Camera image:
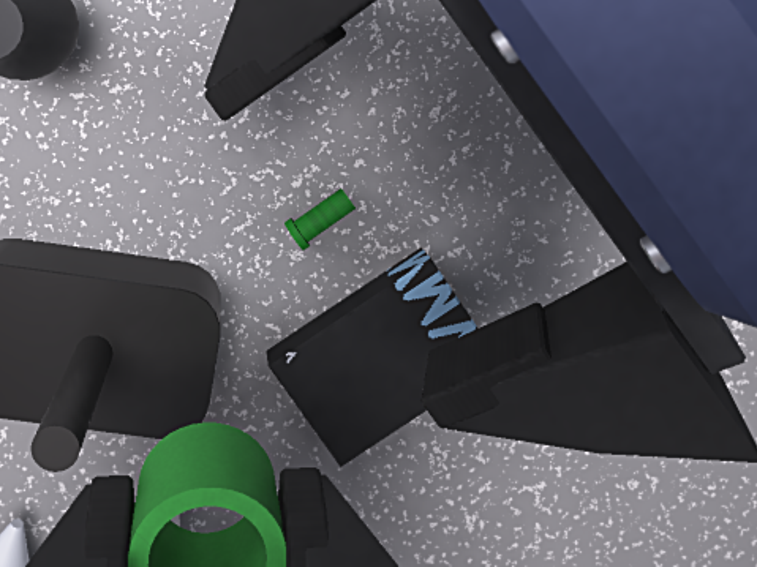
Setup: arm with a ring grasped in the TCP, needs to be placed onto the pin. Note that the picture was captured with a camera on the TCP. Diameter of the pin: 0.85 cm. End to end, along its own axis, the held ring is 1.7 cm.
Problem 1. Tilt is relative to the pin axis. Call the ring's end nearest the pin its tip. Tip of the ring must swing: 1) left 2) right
2
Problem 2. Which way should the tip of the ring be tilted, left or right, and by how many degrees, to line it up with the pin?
Right, 2 degrees
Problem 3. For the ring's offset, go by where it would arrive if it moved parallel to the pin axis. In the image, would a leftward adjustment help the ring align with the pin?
Yes
